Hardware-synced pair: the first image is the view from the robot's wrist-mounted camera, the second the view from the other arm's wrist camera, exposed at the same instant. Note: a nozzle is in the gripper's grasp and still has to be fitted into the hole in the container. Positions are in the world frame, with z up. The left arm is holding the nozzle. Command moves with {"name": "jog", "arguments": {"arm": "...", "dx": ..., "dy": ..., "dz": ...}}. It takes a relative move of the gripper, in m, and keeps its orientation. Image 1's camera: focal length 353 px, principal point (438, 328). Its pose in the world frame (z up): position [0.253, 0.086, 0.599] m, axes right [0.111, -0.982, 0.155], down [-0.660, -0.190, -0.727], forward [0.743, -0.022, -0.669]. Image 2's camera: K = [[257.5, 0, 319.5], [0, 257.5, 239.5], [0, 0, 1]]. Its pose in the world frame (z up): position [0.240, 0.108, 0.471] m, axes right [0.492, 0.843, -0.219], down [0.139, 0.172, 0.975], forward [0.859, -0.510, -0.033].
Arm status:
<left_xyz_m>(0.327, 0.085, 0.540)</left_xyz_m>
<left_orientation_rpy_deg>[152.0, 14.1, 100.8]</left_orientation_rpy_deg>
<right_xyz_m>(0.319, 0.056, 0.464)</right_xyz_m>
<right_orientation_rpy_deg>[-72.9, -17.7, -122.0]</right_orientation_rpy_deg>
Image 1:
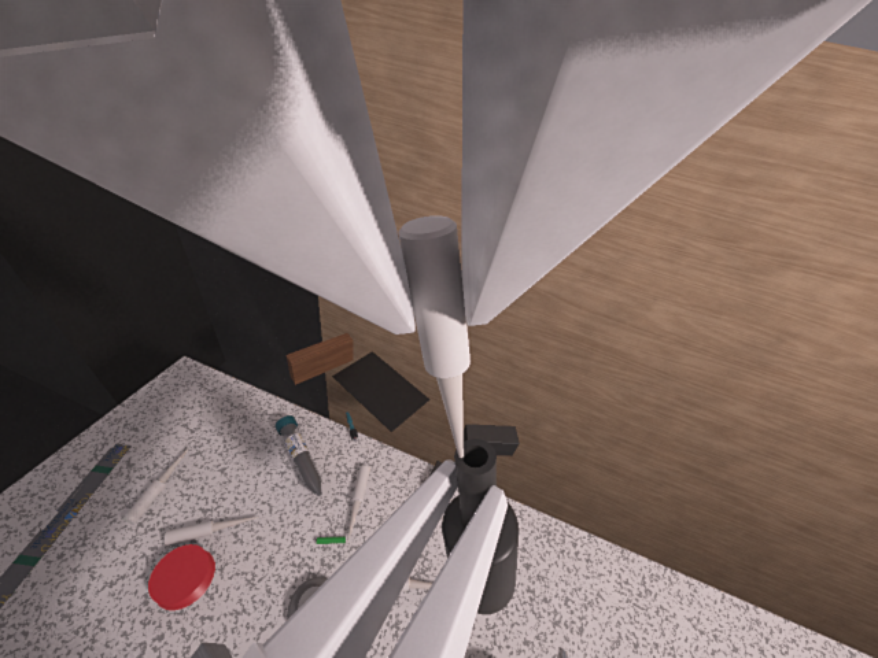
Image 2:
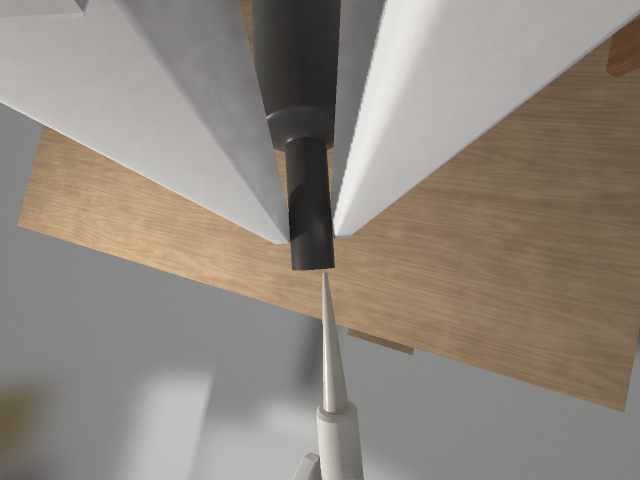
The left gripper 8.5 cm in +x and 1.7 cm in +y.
{"name": "jog", "arguments": {"arm": "left", "dx": 0.085, "dy": 0.017, "dz": 0.000}}
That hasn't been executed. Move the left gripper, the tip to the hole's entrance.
{"name": "jog", "arguments": {"arm": "left", "dx": 0.001, "dy": -0.005, "dz": 0.000}}
